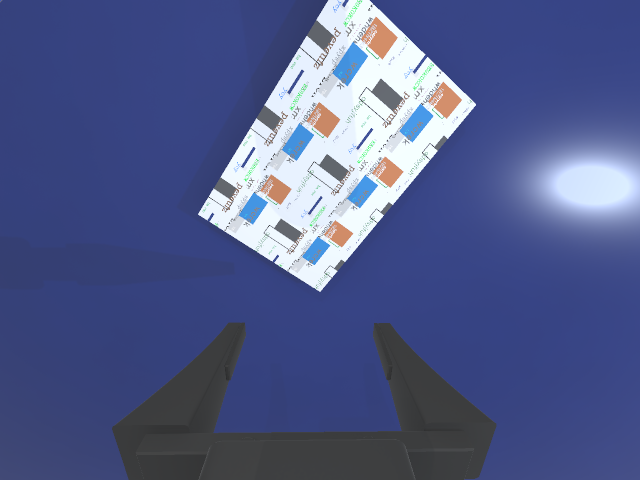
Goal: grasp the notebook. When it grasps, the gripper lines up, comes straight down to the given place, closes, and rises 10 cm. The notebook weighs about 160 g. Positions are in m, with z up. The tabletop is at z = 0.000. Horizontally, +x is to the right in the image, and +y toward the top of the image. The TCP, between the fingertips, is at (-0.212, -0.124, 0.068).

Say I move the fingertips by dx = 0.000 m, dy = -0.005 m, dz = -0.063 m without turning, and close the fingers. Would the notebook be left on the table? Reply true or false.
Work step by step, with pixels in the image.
Open fingertips: (265, 279) and (355, 280)
Their height above the table: 0.005 m
Way in: clear.
The fingers overlap it by 0.008 m from their tips.
They meet a corner or a slope.
That's too steep for friction to hold.
Answer: true

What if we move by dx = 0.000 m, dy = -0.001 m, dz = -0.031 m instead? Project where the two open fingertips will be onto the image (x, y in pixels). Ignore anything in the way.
(257, 297) and (362, 298)
